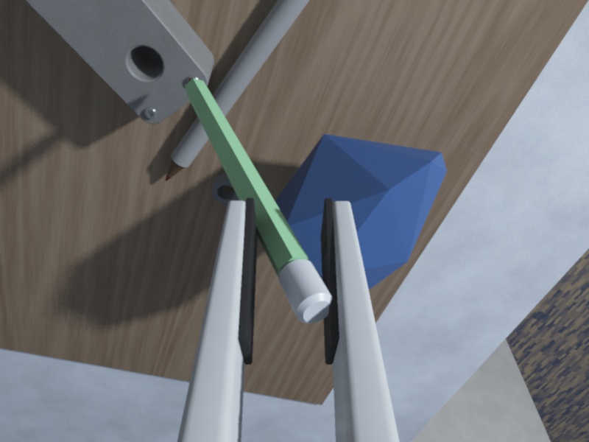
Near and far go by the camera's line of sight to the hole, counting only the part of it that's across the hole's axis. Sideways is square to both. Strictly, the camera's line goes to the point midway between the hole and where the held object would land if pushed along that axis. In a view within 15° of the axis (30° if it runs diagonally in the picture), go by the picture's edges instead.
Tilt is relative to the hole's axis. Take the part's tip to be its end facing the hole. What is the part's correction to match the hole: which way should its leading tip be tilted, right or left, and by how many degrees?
Right, 17 degrees

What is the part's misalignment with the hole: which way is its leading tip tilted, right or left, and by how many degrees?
Left, 17 degrees

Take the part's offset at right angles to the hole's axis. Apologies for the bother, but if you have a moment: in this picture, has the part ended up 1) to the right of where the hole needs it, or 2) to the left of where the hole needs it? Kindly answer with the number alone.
1

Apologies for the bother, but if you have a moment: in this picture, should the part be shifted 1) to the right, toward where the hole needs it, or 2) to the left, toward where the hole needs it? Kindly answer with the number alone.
2
